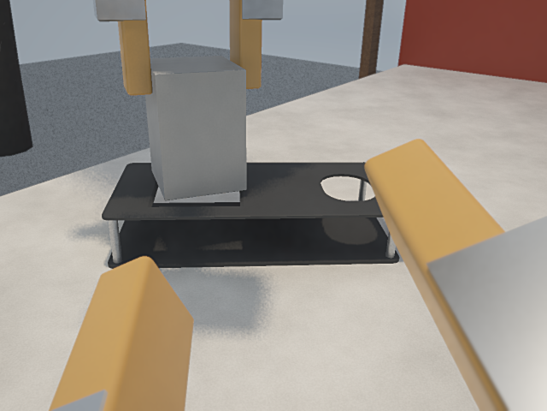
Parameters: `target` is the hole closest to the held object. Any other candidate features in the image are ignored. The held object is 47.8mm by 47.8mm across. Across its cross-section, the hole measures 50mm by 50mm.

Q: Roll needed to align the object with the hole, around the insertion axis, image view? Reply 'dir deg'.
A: cw 16.0
